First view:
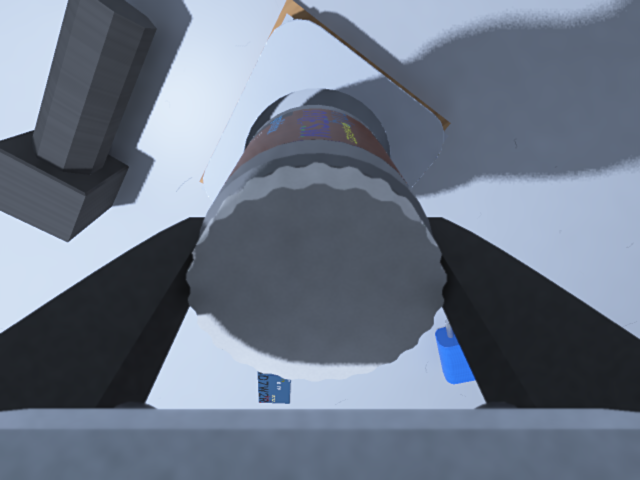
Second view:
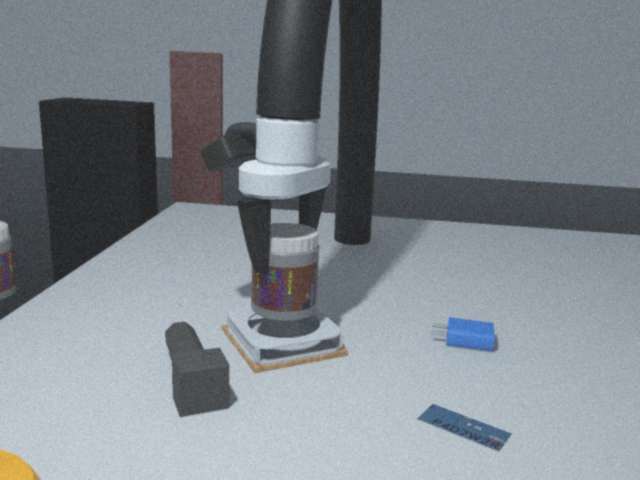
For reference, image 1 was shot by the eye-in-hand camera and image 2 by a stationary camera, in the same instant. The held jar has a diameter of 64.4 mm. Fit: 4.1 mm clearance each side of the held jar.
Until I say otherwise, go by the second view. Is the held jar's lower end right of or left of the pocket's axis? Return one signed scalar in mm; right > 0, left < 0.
-0.7

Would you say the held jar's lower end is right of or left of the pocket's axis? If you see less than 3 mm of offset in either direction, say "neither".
neither

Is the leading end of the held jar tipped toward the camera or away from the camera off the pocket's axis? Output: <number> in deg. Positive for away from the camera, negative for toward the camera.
0

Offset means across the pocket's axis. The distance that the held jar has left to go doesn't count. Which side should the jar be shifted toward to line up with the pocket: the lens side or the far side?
the far side

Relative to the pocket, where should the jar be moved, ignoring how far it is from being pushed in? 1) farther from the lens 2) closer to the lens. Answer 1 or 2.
1

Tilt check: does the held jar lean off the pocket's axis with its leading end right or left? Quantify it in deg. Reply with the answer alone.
0 deg
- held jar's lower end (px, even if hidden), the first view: [314, 179]
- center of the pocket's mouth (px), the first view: [317, 168]
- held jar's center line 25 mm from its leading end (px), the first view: [315, 203]
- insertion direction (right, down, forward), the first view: [0.00, -0.52, 0.85]
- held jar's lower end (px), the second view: [283, 308]
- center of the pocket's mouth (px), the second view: [284, 322]
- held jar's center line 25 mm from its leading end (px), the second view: [284, 284]
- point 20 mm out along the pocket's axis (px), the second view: [284, 303]
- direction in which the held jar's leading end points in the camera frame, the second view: [-0.05, 0.96, 0.28]
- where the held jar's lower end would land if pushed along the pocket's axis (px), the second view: [283, 322]
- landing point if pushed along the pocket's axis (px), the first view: [314, 168]
